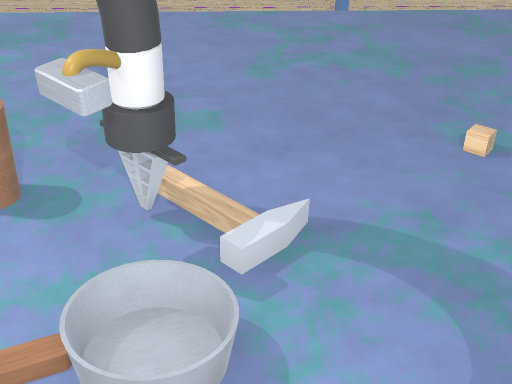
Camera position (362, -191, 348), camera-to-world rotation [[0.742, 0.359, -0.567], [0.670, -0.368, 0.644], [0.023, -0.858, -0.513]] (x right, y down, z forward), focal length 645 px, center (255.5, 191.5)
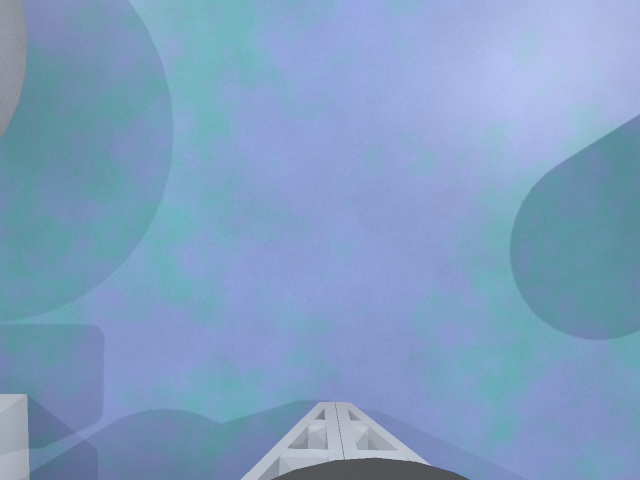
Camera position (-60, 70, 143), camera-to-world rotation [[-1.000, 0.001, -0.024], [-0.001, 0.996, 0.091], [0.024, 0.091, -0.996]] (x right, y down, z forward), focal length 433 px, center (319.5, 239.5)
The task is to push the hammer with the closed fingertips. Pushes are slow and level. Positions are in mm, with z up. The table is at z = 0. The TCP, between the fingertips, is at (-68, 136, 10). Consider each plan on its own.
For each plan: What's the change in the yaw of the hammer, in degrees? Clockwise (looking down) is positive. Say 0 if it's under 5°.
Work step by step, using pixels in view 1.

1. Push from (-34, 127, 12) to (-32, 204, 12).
Center of mass: (258, 233)
Path: (161, 223) to (221, 193)
Looking along the push, its line passes 75 mm left of the center of mass.
Pushing on the left turns it clockwise.
Answer: 25

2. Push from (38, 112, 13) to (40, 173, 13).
Center of mass: (258, 233)
Path: (204, 262) to (253, 234)
Looking along the push, its line passes 2 mm left of the center of mass.
That leaves almost no lever to turn it.
Answer: 0

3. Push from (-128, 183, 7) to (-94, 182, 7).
Center of mass: (258, 233)
Path: (144, 173) to (164, 184)
The line of the push goes through the center of mass.
That leaves almost no lever to turn it.
Answer: 0
